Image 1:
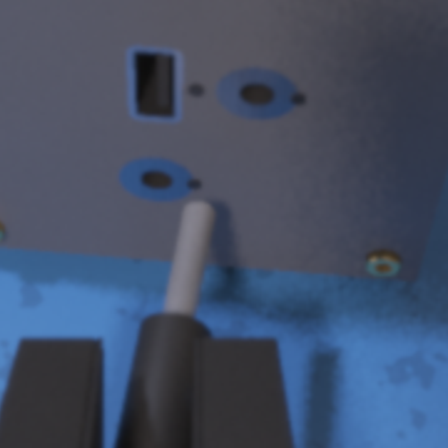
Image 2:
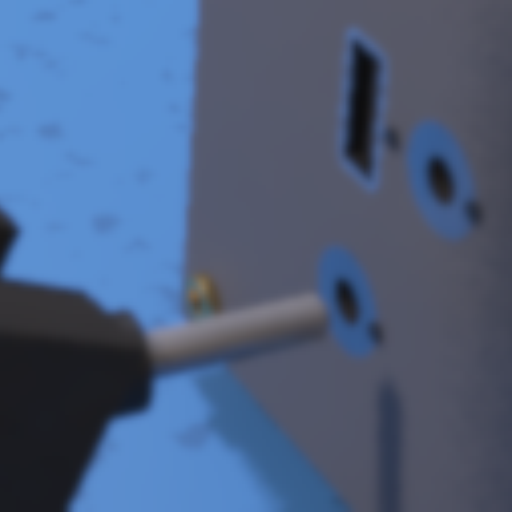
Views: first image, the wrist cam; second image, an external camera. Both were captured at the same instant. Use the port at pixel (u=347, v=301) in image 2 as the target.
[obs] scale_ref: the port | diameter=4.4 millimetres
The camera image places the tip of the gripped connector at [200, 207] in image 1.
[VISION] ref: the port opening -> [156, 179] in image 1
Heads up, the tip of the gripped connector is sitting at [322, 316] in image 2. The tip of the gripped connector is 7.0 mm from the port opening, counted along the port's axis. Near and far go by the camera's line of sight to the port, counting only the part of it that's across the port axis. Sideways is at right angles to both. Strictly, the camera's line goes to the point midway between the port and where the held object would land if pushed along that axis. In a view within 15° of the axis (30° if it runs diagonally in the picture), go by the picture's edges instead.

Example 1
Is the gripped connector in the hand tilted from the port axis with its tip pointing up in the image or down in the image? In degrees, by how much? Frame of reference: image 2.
down, 3.5 degrees

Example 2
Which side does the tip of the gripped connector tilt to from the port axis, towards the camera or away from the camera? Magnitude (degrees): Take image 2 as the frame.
towards, 1.6 degrees

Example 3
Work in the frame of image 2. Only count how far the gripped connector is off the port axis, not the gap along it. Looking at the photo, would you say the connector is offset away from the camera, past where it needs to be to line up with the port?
No

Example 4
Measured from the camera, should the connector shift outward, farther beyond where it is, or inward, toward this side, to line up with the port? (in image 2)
Outward
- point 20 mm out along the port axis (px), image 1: [137, 313]
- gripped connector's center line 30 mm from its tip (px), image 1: [157, 425]
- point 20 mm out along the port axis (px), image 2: [152, 361]
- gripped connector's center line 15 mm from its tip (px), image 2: [165, 353]
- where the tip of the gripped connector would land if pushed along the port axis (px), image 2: [389, 295]
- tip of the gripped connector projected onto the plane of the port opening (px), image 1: [205, 163]

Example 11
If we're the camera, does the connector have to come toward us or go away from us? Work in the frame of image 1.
away from us

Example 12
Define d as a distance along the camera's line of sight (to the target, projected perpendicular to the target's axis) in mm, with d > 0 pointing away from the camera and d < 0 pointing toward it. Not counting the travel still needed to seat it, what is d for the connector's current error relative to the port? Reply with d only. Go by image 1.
-5

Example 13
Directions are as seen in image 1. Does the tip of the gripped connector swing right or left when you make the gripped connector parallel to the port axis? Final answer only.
left

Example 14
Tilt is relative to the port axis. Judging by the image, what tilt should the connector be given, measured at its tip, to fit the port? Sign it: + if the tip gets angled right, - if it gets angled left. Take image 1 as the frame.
-3.6°
